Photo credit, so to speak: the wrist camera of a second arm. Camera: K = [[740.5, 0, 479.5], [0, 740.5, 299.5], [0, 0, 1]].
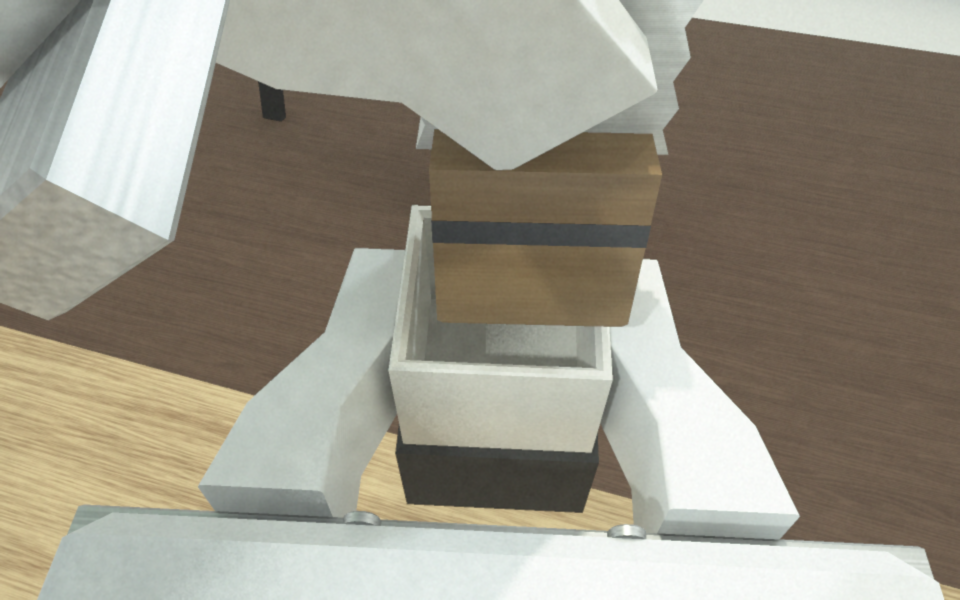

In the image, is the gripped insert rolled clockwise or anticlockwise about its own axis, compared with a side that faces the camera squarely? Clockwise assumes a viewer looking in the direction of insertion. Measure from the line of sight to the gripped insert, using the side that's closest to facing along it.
Anticlockwise

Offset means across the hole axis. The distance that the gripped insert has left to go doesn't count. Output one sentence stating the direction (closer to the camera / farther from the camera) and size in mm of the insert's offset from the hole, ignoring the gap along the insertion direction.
The insert is 2.3 mm farther from the camera.

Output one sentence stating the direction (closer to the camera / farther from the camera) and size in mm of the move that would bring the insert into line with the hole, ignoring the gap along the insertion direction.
Move it 2.3 mm closer to the camera.

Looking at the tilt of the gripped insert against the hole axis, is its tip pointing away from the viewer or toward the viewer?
Toward

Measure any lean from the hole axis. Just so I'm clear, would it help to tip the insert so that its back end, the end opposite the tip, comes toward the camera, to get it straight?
Yes

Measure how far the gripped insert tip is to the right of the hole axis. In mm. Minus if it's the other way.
4.2

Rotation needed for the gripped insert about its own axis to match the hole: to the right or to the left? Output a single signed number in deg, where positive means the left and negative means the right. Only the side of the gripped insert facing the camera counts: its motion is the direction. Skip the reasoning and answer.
1

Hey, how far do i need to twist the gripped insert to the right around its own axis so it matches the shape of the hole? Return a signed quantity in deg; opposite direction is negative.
-1

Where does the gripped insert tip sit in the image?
(530, 263)

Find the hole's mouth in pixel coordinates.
(503, 284)

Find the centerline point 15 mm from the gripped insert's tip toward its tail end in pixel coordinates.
(535, 192)

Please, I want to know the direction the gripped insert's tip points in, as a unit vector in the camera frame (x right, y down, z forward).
[-0.01, 0.69, 0.73]

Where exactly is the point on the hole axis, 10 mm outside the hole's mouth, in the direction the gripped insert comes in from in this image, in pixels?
(505, 246)

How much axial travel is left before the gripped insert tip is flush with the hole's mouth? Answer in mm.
3.2 mm

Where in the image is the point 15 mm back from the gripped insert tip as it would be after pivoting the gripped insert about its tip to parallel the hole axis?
(535, 201)

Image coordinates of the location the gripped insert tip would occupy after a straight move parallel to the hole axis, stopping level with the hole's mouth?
(529, 274)
